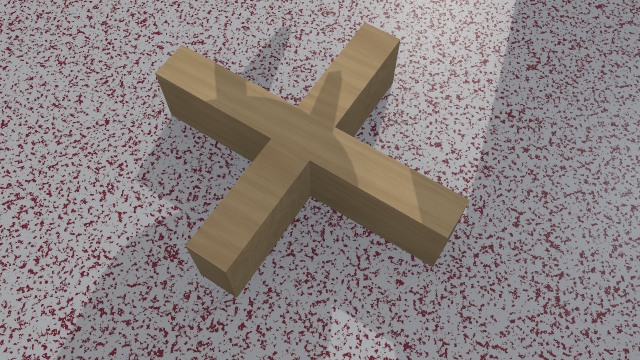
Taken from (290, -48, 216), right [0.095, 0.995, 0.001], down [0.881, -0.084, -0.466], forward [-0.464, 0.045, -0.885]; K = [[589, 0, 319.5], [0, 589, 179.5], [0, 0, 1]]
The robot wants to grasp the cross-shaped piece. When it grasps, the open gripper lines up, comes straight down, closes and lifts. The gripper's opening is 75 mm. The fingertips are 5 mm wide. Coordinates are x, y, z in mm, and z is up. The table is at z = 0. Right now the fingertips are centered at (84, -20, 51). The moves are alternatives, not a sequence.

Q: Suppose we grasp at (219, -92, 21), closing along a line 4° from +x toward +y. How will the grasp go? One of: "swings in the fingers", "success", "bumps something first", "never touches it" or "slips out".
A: never touches it

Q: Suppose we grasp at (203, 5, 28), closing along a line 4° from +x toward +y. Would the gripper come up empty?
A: Yes
